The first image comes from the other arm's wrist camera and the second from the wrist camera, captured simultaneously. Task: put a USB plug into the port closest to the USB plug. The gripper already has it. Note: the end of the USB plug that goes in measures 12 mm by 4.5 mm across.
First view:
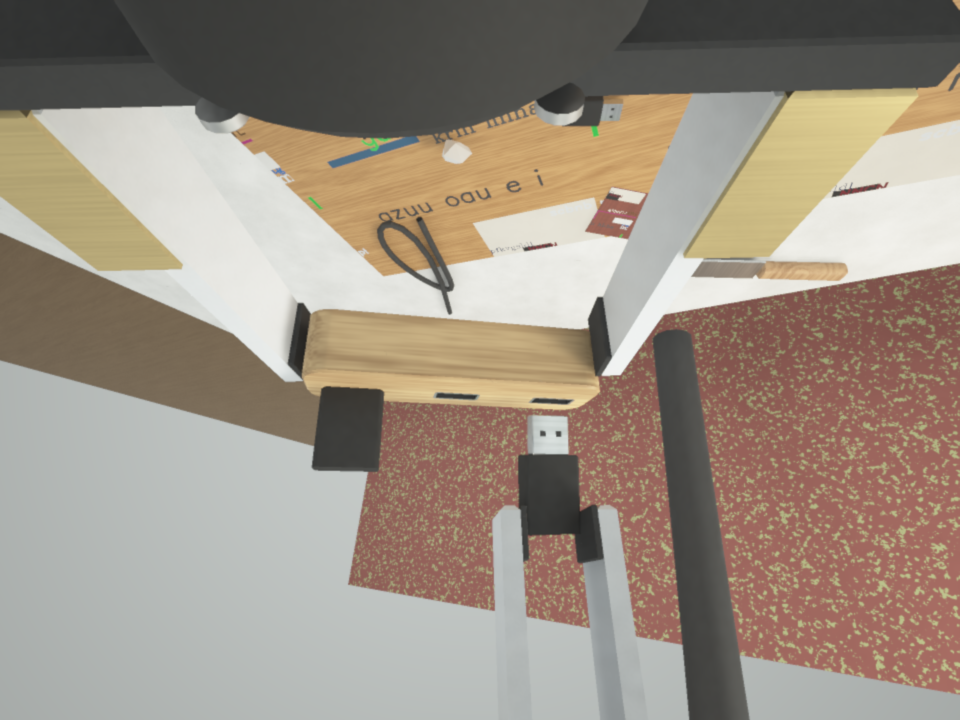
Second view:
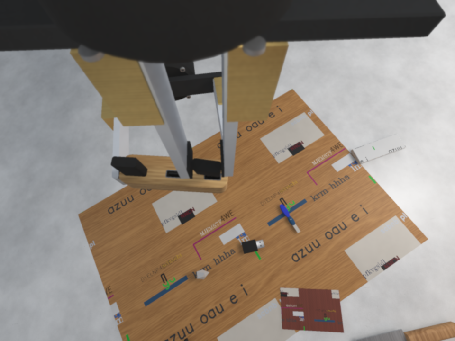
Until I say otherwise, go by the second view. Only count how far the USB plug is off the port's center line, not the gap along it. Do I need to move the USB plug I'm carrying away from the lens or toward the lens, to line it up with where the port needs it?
I need to move it toward the lens.
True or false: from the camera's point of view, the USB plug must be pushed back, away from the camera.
False
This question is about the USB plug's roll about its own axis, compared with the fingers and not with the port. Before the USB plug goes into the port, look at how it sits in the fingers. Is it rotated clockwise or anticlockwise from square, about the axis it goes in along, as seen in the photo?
It's rotated clockwise from square.
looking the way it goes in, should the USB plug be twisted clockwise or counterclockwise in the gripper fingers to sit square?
counterclockwise
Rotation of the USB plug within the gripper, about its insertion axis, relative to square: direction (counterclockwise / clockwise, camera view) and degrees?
clockwise, 10.7°
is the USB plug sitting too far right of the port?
no
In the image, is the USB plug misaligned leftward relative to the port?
Yes
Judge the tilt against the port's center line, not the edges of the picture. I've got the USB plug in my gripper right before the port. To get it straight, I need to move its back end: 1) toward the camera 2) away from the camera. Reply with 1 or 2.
2
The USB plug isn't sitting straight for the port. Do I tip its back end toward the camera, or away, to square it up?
Away
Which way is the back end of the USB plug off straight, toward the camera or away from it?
Toward the camera, by 10.1°.
